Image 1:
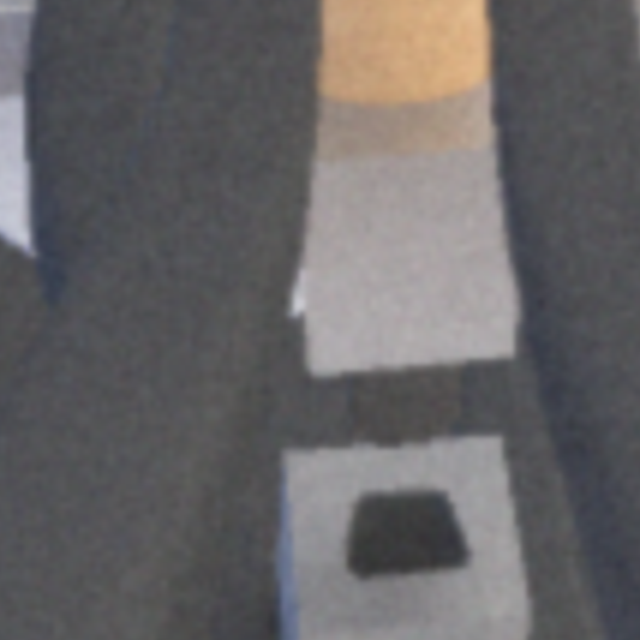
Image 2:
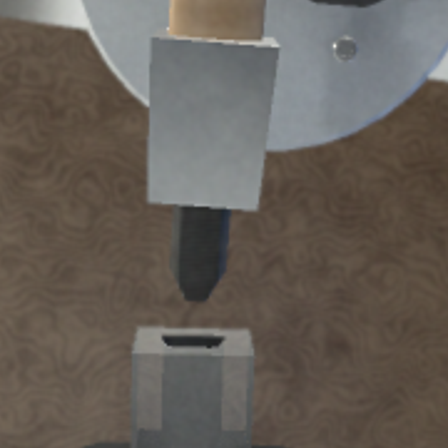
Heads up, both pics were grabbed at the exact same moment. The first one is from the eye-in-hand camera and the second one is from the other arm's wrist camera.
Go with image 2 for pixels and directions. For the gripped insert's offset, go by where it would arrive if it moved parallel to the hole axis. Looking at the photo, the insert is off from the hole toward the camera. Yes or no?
Yes

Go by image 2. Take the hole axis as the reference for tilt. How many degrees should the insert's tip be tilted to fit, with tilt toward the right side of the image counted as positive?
3°

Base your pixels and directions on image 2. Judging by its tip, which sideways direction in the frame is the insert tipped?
Left

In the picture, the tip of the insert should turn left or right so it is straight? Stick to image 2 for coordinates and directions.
right

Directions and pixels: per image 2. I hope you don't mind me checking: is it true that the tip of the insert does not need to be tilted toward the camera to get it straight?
No

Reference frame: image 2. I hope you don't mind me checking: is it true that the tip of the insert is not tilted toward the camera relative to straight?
Yes
